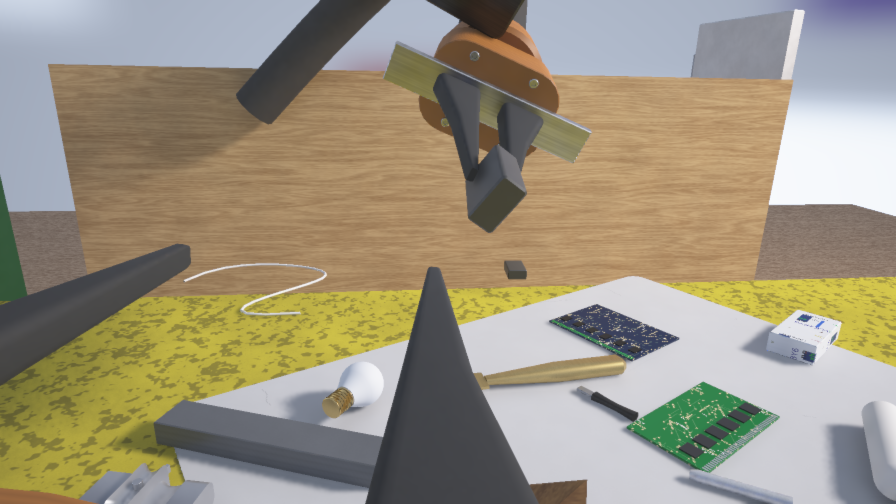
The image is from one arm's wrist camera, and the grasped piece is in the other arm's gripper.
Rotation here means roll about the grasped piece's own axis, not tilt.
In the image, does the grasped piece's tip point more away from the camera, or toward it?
Toward
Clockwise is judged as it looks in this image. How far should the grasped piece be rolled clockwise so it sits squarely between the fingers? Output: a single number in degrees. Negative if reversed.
-14
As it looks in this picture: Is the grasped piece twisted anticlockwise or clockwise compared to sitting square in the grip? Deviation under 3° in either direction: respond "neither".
Clockwise
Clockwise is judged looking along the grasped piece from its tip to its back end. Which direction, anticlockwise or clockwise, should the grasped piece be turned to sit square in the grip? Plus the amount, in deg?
Anticlockwise, 14°
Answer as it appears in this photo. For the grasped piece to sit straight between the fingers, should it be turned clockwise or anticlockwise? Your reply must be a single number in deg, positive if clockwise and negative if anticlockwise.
-14
